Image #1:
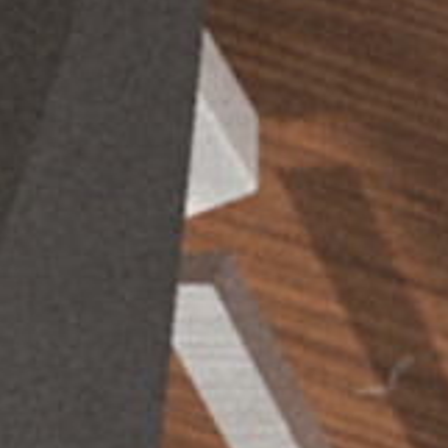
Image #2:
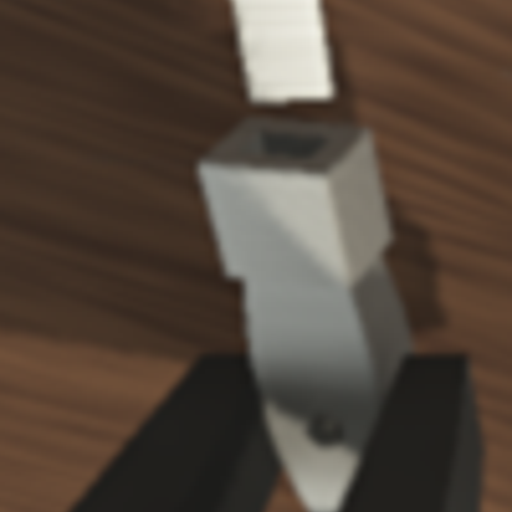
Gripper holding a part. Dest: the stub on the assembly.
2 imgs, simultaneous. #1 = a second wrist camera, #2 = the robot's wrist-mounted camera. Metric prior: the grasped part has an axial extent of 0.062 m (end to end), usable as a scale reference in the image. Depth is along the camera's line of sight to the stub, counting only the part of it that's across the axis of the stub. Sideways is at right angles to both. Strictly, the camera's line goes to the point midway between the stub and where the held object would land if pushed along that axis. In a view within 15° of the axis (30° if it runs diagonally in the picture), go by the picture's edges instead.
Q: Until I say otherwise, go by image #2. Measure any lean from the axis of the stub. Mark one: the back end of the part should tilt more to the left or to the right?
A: left
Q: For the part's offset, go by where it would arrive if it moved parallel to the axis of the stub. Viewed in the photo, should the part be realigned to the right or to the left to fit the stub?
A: Right
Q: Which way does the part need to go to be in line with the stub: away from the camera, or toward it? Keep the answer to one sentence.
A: It needs to go toward the camera.
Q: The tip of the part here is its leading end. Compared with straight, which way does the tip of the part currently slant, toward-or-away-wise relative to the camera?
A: Away from the camera
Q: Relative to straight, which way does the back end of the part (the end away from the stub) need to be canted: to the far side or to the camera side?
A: Far side
